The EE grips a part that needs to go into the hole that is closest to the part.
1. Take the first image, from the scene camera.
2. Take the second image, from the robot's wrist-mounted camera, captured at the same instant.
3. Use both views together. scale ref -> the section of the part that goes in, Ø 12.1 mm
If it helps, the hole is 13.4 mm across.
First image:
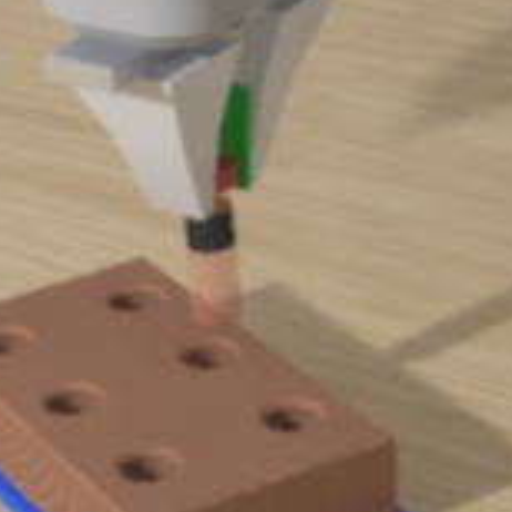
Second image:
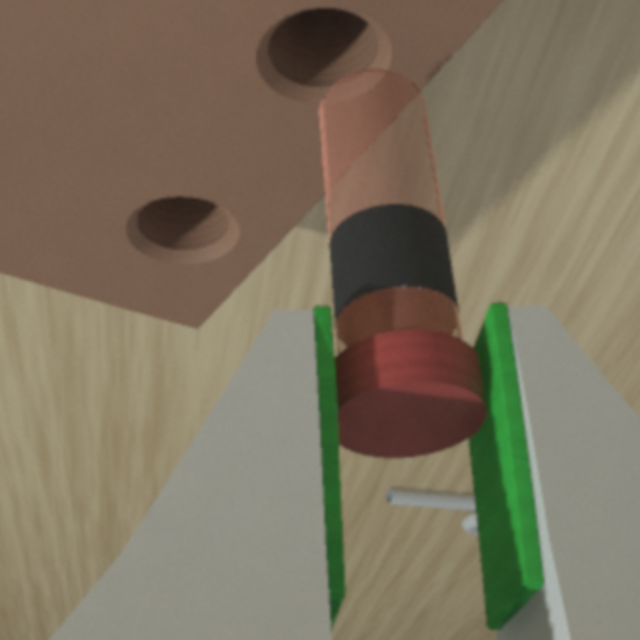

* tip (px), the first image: [218, 317]
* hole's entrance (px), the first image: [209, 353]
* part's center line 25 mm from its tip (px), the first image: [209, 225]
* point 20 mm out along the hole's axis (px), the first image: [205, 281]
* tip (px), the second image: [371, 103]
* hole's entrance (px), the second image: [324, 57]
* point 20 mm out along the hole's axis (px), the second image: [333, 188]
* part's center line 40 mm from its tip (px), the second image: [406, 411]
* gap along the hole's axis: 7.8 mm
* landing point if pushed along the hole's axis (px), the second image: [365, 56]
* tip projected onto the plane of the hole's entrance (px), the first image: [219, 344]
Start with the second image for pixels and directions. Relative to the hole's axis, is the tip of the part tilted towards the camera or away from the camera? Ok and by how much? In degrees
away, 2°
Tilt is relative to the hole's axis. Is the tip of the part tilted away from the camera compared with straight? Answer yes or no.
yes
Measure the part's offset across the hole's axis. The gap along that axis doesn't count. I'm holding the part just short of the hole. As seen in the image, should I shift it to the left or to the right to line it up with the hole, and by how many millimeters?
To the left, 5.0 mm
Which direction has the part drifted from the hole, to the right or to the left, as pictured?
It has drifted to the right.
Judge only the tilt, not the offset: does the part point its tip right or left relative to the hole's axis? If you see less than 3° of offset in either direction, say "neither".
neither
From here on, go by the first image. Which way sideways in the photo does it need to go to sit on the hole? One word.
left
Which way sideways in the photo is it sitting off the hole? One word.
right
